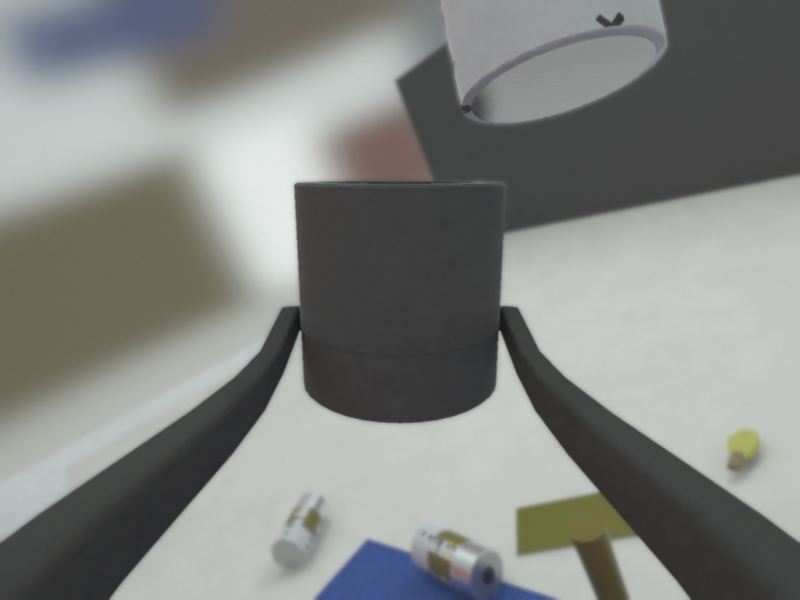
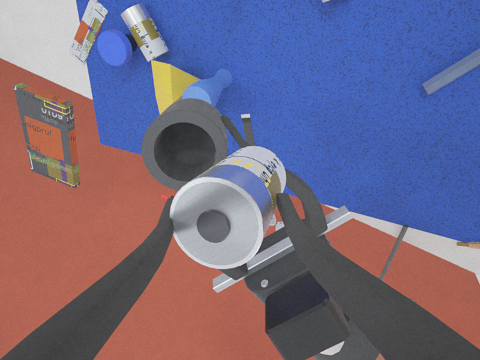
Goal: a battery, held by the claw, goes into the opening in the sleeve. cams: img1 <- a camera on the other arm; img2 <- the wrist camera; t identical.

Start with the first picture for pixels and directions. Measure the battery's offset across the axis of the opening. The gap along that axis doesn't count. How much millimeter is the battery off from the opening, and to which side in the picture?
23.6 mm to the right

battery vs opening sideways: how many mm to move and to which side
23.6 mm, left

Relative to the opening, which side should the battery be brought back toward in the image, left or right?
Left

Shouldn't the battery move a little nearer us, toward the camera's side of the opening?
No

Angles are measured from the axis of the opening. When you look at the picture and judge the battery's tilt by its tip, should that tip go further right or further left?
The tip should go further left.

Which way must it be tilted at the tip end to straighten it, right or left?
left

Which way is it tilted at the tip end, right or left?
right

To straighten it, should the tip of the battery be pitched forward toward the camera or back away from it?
The tip should be pitched back away from the camera.

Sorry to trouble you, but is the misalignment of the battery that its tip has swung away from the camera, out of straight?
No

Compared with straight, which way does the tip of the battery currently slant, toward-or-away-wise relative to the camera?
Toward the camera
